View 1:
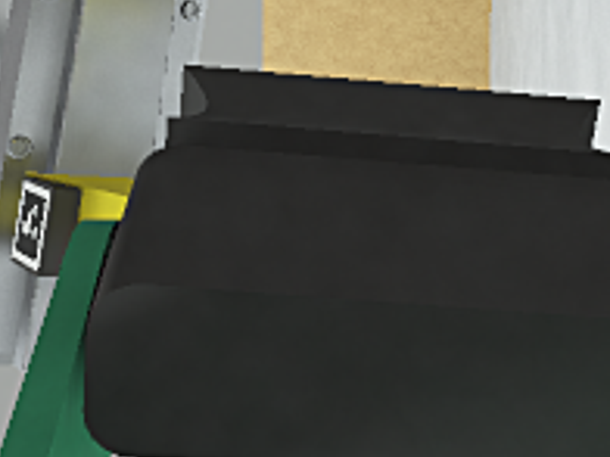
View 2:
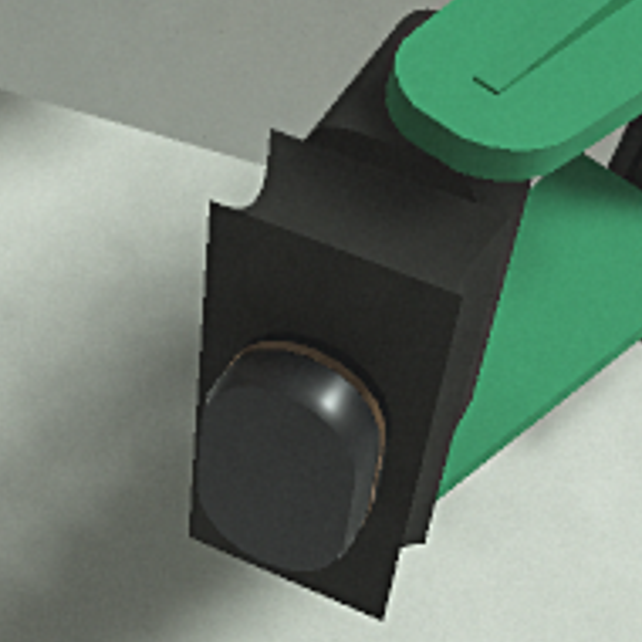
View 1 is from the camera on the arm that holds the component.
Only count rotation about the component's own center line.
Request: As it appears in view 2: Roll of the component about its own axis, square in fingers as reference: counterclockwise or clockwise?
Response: Counterclockwise
